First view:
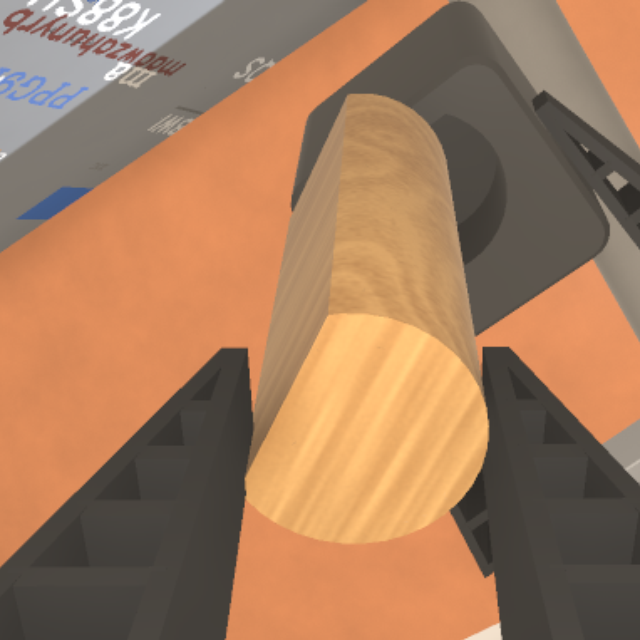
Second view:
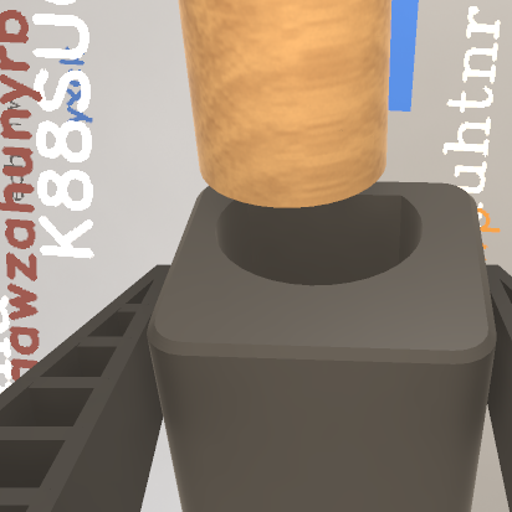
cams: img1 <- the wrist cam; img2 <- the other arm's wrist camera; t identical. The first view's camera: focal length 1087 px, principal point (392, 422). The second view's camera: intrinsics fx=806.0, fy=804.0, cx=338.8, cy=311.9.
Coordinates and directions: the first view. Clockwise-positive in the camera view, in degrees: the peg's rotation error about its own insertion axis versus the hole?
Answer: -26°
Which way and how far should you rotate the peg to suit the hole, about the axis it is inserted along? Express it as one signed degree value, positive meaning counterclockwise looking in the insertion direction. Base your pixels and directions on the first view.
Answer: -26°
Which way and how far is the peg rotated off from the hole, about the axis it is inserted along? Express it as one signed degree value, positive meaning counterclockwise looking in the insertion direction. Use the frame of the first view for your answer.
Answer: +26°
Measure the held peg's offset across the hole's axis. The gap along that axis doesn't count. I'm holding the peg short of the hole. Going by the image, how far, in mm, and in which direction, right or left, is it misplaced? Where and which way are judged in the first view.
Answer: 12.8 mm, left
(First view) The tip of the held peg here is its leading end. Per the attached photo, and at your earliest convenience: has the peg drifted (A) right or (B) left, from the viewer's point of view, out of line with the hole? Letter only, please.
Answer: B
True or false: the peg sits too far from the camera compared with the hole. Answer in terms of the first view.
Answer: False
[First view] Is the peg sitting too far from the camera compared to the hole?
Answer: No
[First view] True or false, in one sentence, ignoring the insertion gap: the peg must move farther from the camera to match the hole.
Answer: True, it must move farther from the camera.
